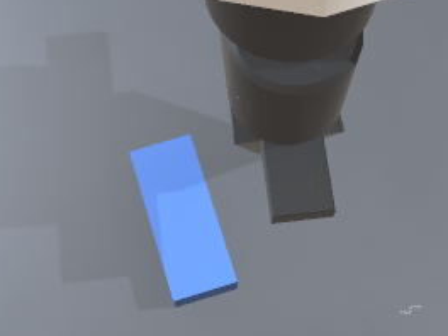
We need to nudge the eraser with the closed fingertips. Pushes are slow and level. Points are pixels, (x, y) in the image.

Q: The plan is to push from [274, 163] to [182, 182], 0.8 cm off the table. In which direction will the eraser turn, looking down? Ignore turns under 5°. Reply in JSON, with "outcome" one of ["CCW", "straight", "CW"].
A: {"outcome": "CCW"}
